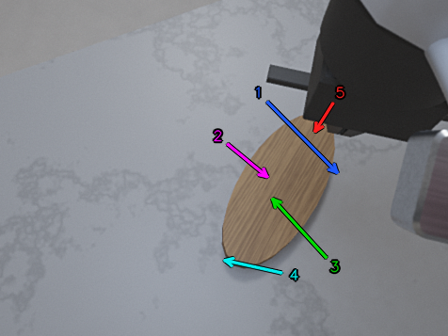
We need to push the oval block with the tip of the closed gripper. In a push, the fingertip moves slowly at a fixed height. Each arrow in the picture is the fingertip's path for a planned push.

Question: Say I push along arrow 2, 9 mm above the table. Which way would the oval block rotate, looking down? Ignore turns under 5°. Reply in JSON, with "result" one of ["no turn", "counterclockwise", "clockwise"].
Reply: {"result": "no turn"}
